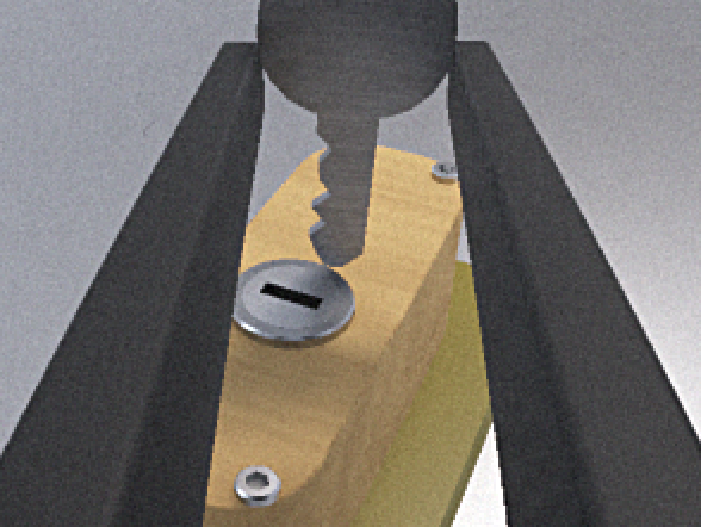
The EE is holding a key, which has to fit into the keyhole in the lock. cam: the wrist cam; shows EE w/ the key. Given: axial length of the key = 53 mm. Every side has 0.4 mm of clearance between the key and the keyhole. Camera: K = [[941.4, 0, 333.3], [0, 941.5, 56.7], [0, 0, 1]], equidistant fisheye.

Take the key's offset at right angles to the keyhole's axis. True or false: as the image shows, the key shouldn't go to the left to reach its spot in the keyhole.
False

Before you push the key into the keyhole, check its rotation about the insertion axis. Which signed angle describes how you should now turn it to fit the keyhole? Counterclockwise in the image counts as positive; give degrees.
-21°

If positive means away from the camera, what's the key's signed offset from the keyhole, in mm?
+6.8 mm

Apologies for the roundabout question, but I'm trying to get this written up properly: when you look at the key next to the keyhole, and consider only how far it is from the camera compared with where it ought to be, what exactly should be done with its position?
Move it closer to the camera

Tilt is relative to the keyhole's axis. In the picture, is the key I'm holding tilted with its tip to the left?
Yes

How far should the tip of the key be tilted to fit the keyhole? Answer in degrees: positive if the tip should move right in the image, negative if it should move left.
+2°

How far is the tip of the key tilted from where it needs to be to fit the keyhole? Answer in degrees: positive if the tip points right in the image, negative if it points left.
-2°
